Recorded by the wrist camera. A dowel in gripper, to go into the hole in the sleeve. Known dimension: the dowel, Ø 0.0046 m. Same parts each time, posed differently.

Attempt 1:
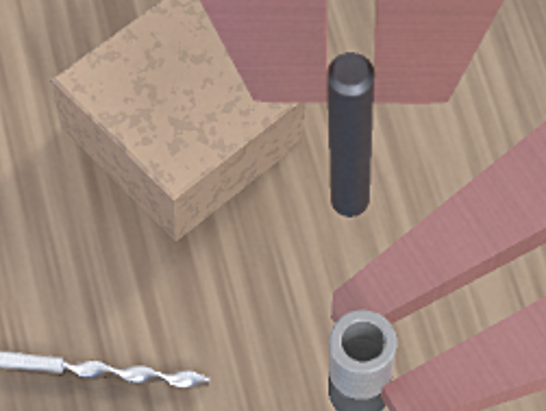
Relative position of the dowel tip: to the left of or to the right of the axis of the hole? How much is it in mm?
left, 2.8 mm

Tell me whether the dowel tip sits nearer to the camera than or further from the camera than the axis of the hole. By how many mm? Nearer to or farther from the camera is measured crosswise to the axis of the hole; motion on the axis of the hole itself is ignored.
further, 0.8 mm
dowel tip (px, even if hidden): (350, 201)
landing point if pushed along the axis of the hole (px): (344, 334)
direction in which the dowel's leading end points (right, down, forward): [-0.01, 0.23, 0.97]

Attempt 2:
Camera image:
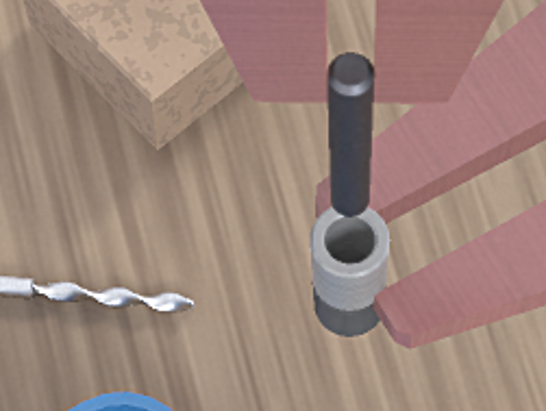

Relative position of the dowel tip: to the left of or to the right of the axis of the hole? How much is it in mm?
0.0 mm

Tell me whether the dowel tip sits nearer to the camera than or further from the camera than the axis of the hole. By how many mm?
0.0 mm
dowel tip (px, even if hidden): (350, 201)
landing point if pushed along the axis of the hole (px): (349, 238)
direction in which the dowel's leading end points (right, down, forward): [-0.01, 0.23, 0.97]

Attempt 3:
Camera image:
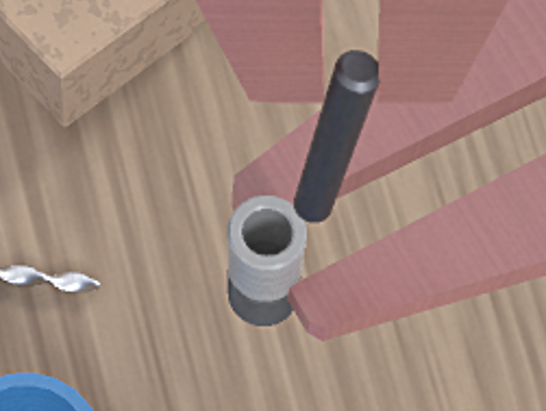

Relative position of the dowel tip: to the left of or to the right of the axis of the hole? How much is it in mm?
right, 5.1 mm

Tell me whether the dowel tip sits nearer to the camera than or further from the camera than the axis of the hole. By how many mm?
nearer, 2.3 mm
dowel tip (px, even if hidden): (311, 207)
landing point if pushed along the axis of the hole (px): (305, 252)
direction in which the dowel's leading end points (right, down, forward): [-0.19, 0.27, 0.94]

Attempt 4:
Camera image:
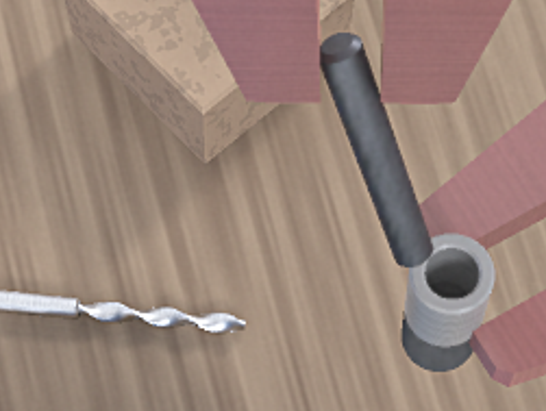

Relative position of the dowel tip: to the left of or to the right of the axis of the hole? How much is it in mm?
left, 4.5 mm

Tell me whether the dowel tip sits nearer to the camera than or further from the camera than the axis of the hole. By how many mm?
nearer, 1.2 mm
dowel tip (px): (415, 256)
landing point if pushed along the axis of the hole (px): (412, 275)
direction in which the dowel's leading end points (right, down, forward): [0.30, 0.59, 0.75]

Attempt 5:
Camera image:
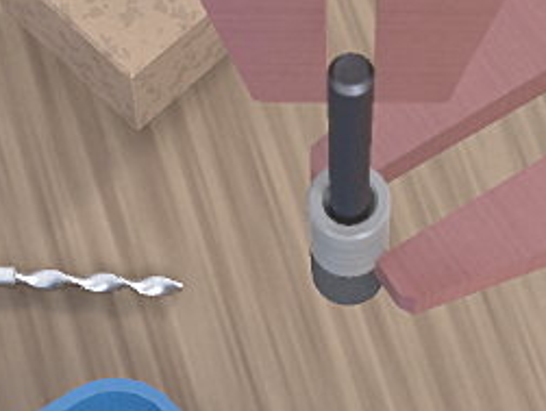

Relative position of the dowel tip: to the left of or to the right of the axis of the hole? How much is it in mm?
0.0 mm

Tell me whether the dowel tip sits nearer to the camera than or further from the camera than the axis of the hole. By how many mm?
nearer, 1.4 mm
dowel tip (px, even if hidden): (349, 200)
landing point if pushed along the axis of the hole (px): (348, 210)
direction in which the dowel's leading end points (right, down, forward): [-0.01, 0.22, 0.97]

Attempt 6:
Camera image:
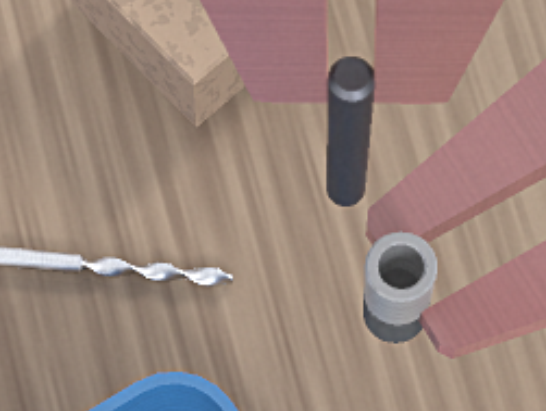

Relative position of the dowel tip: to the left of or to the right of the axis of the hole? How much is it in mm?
left, 7.7 mm
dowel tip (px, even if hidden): (345, 190)
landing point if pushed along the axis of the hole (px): (345, 264)
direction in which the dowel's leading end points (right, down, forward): [-0.03, 0.16, 0.99]
